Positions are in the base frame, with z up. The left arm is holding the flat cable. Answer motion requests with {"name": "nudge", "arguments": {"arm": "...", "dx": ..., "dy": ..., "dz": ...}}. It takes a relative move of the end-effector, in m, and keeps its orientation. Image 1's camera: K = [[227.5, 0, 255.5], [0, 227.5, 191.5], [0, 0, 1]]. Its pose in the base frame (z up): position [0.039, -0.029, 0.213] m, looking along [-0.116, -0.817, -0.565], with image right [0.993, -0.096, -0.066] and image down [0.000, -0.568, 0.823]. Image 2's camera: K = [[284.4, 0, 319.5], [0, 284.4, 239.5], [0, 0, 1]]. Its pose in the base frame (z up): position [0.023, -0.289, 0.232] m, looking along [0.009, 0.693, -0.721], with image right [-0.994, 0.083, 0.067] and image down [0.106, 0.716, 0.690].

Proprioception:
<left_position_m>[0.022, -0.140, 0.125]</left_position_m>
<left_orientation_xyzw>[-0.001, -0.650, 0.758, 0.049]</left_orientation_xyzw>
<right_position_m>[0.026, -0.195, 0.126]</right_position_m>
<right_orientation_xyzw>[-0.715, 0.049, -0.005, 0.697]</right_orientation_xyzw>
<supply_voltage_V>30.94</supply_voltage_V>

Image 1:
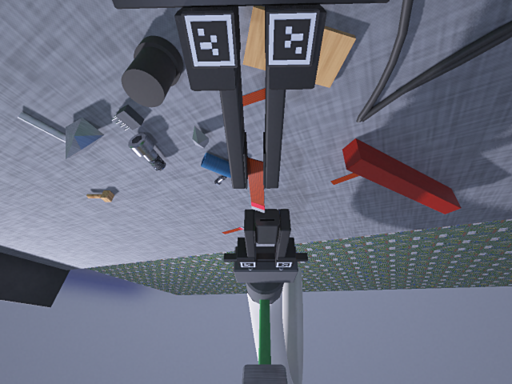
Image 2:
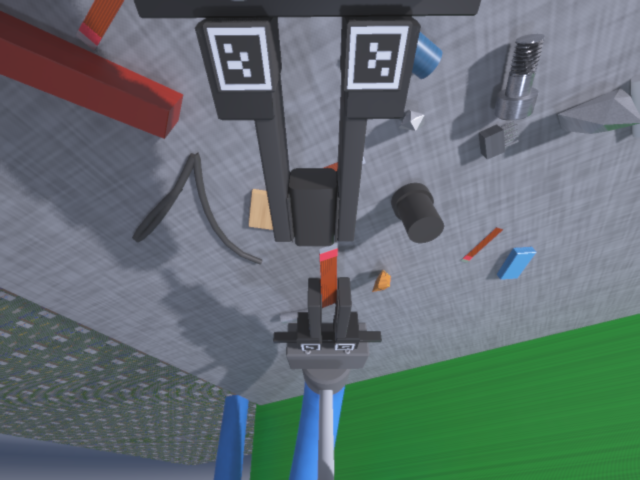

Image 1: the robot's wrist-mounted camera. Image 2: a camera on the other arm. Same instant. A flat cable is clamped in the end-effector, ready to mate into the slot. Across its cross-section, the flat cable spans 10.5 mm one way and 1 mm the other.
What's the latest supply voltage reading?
30.94 V

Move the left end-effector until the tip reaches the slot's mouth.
{"name": "nudge", "arguments": {"arm": "left", "dx": 0.007, "dy": -0.009, "dz": 0.003}}
